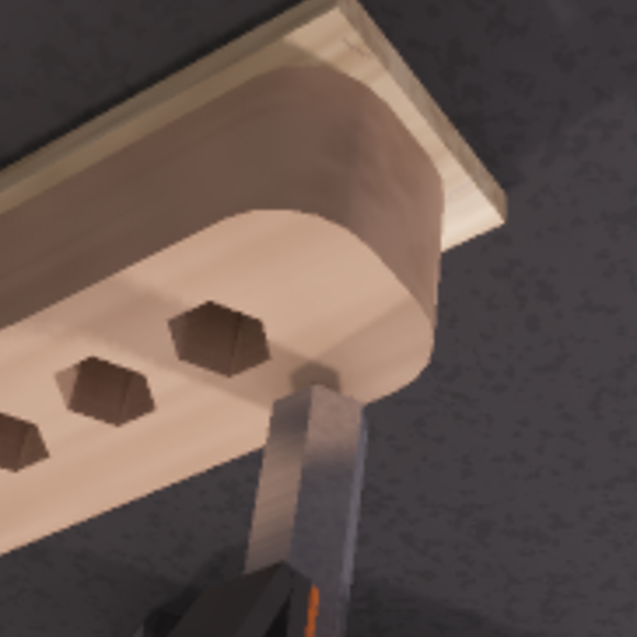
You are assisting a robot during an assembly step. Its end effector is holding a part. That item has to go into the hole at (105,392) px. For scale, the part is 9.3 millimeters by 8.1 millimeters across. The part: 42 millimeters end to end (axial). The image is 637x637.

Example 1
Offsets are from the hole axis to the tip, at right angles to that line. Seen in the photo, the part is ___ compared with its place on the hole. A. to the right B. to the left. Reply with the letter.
A
